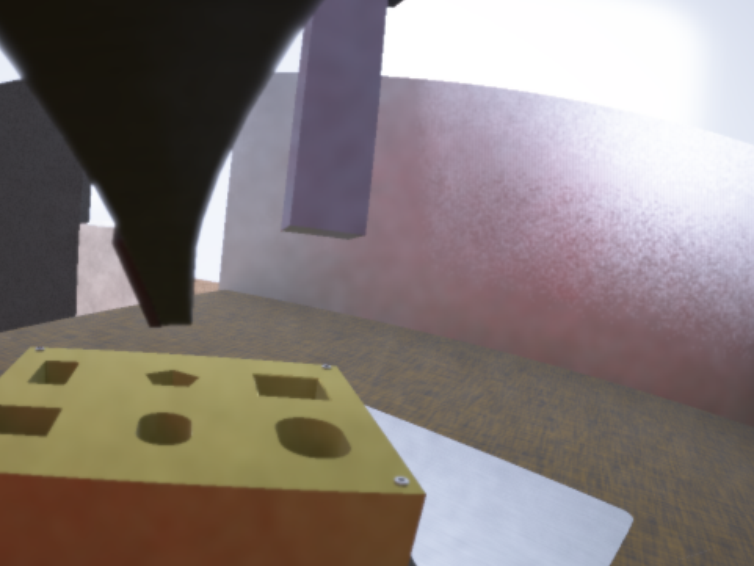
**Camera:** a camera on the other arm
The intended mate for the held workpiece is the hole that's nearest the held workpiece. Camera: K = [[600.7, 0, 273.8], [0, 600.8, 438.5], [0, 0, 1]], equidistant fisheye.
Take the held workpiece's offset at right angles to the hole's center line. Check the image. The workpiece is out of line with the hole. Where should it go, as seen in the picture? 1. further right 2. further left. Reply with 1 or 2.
2

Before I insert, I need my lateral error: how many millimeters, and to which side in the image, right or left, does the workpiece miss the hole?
4.0 mm, right

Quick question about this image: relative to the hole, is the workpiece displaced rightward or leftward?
It's displaced rightward.

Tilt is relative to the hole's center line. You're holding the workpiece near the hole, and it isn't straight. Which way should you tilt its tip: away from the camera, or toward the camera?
away

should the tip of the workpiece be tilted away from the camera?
yes
